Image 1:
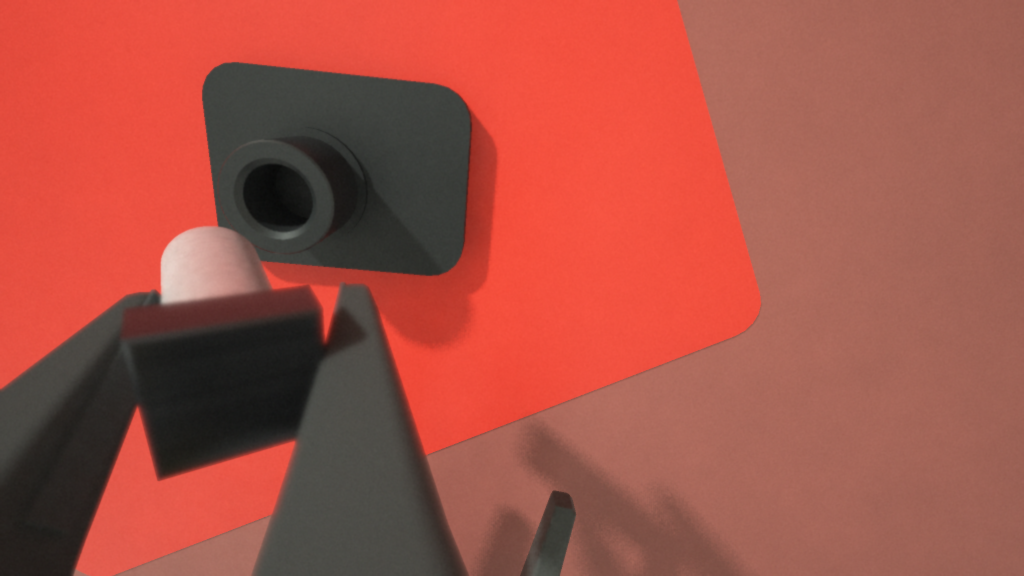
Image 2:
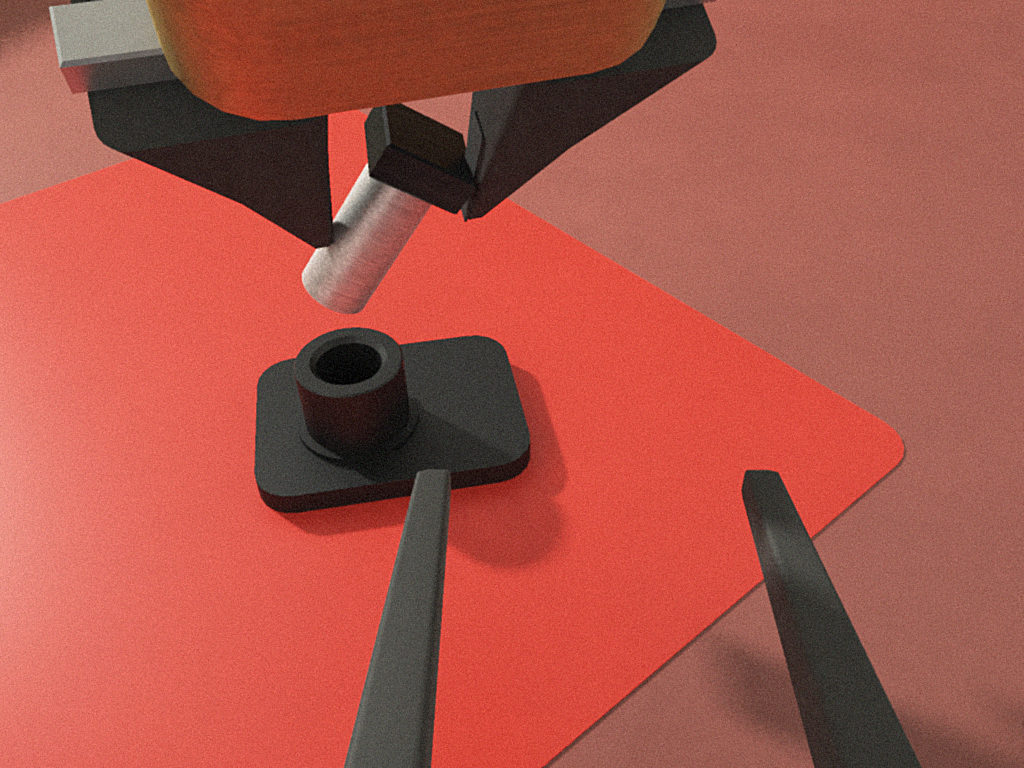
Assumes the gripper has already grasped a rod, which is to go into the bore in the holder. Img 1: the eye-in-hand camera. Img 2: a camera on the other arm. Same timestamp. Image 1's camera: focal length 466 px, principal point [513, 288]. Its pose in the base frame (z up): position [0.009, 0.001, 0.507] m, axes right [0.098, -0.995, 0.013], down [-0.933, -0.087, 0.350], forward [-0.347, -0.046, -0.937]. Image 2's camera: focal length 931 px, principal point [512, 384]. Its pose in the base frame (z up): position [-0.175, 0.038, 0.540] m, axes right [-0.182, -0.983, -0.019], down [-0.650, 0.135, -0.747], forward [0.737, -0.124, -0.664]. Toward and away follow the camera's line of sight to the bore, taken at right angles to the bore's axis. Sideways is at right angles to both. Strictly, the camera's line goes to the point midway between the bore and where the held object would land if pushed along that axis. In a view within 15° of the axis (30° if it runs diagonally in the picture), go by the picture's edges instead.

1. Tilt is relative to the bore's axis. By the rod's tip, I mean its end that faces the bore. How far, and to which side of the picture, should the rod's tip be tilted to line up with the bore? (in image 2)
33° to the right
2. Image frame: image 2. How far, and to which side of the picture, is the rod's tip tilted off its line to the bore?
33° to the left
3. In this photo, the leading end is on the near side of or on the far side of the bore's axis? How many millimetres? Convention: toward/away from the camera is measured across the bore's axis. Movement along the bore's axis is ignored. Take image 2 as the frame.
7 mm to the near side
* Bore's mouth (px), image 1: [275, 199]
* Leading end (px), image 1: [212, 265]
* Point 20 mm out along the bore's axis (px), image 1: [220, 220]
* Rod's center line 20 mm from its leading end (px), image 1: [225, 319]
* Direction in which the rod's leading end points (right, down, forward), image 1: [-0.56, -0.40, 0.73]
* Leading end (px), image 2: [334, 289]
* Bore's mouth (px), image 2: [348, 359]
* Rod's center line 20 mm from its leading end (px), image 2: [381, 214]
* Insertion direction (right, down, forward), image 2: [0.02, 0.75, 0.66]
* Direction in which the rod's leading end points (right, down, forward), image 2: [-0.54, 0.65, 0.53]
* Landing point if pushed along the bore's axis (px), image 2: [350, 379]
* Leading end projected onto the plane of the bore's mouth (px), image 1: [278, 232]
